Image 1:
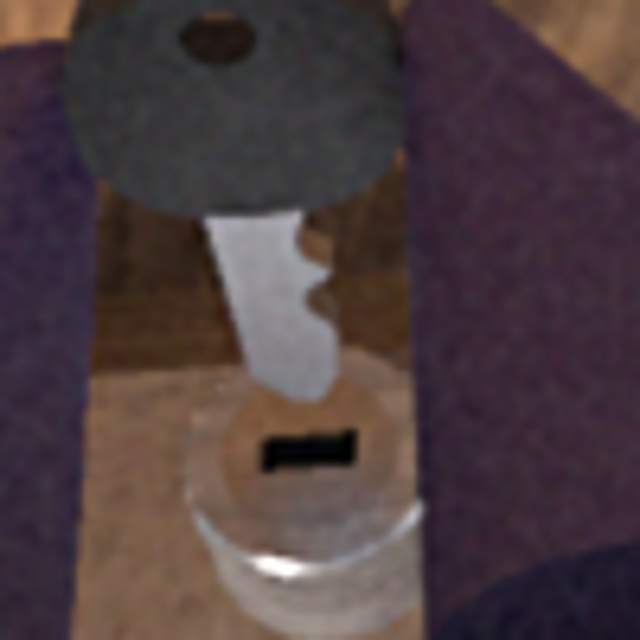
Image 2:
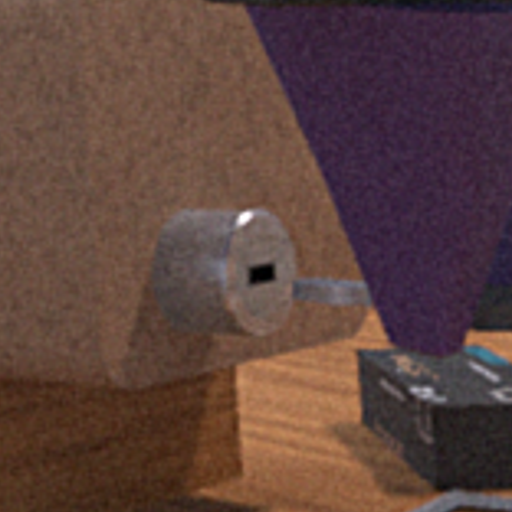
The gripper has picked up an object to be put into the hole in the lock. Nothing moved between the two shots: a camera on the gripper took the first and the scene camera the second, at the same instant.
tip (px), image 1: x=308, y=383
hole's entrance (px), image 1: x=309, y=451
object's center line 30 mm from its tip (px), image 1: x=235, y=83
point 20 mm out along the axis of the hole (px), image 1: x=262, y=295
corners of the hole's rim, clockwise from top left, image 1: x=259, y=437, x=358, y=429, x=359, y=465, x=259, y=473
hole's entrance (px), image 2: x=261, y=274
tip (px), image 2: x=296, y=288
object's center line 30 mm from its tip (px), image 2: x=495, y=308
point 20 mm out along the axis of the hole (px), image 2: x=386, y=279
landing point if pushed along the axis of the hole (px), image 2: x=258, y=286
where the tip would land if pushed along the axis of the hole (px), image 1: x=321, y=428
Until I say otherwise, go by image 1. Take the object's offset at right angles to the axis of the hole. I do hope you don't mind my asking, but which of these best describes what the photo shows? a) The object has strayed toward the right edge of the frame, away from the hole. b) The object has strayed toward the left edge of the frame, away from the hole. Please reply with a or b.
a
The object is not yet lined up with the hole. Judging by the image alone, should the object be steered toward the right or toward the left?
Toward the left
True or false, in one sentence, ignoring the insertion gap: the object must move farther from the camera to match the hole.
False, it must not move farther from the camera.
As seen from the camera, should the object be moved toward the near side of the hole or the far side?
near
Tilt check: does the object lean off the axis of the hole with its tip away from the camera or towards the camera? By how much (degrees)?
towards, 2 deg
